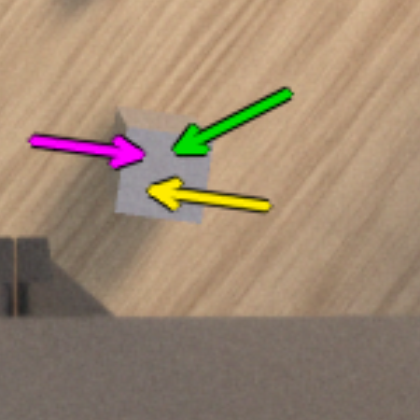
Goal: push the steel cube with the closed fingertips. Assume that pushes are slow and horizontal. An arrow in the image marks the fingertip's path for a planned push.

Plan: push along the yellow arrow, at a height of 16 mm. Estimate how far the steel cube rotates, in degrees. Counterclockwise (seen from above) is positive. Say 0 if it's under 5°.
-47
